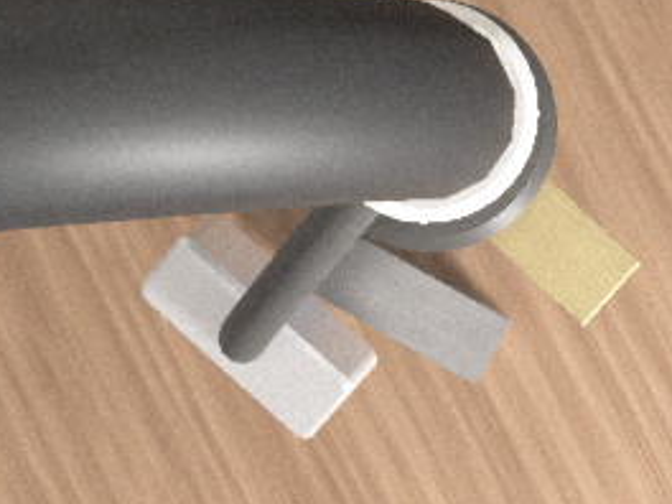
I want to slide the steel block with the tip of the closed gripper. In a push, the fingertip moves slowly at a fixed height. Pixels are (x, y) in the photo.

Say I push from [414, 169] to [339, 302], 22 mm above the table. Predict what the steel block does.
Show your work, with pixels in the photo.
In the photo, it goes mostly down.
The center of mass is at [406, 301].
The push's line passes left of the center of mass.
Pushing down, left of the center of mass, turns it counterclockwise.
Answer: It slides, and turns counterclockwise by about 40° (seen from above).
